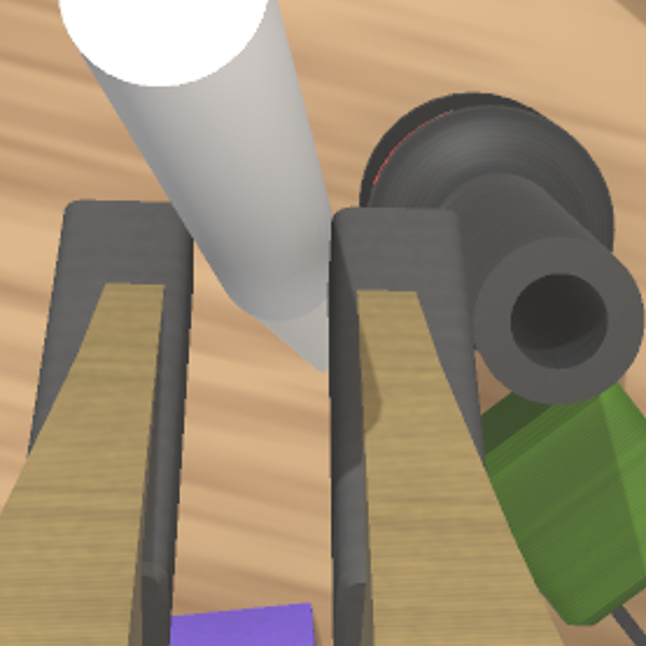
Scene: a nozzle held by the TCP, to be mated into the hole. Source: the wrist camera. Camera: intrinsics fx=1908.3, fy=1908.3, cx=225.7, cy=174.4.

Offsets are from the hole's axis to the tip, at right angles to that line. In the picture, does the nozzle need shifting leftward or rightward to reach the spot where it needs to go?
It needs shifting rightward.
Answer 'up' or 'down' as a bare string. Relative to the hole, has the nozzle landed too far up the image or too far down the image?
down
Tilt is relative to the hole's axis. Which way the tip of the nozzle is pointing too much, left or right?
It points too much to the right.
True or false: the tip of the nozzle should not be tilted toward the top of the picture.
False
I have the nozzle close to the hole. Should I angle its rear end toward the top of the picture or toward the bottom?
Bottom
